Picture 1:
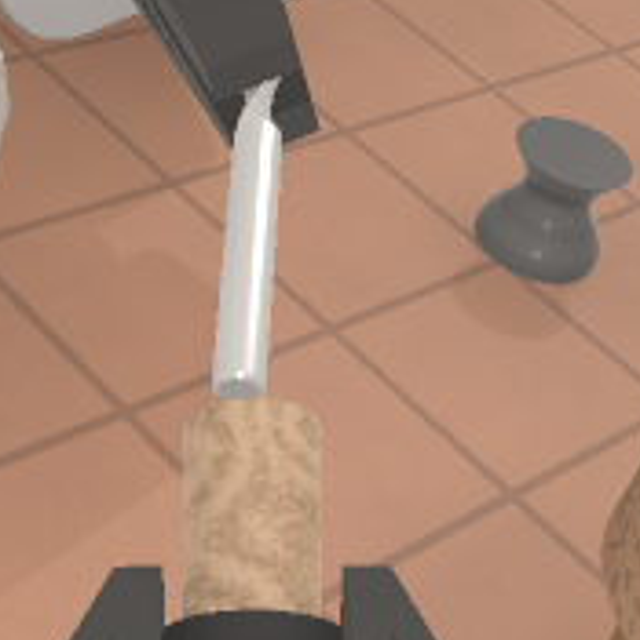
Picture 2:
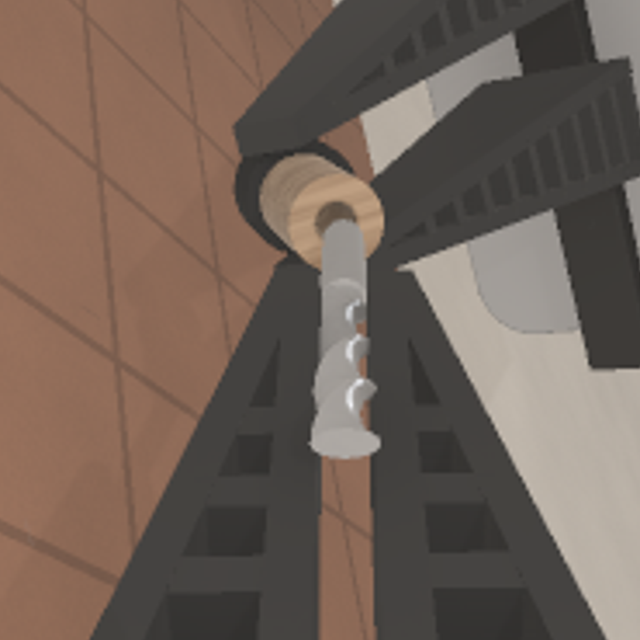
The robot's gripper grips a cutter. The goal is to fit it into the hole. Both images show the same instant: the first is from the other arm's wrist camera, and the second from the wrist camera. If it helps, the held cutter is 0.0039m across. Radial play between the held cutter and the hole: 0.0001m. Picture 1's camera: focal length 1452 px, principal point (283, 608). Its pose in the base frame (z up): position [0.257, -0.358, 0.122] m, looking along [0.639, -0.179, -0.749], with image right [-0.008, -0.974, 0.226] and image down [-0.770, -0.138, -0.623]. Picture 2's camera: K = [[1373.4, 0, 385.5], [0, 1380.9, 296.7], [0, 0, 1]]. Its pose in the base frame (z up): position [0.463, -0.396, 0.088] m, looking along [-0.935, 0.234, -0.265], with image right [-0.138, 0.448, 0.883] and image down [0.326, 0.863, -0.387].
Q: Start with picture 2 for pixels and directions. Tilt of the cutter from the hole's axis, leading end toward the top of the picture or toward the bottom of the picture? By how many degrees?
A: 0°
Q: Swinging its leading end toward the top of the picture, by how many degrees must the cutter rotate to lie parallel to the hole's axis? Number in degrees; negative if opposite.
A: 0
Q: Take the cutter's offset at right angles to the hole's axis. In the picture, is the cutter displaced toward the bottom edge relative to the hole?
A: Yes
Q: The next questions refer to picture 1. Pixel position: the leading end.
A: (238, 392)
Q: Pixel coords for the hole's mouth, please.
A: (252, 425)
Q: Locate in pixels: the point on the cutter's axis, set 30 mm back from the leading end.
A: (260, 103)
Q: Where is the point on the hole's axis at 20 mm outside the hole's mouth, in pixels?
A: (251, 182)
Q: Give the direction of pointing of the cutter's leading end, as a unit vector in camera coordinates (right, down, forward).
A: [-0.05, 0.88, -0.48]
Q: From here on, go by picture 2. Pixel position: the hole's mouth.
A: (336, 223)
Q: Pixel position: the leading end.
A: (343, 239)
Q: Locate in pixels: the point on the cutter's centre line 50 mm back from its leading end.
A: (345, 397)
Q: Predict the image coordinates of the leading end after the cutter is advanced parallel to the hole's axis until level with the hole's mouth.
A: (336, 233)
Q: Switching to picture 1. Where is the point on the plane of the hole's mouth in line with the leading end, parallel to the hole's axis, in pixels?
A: (238, 427)
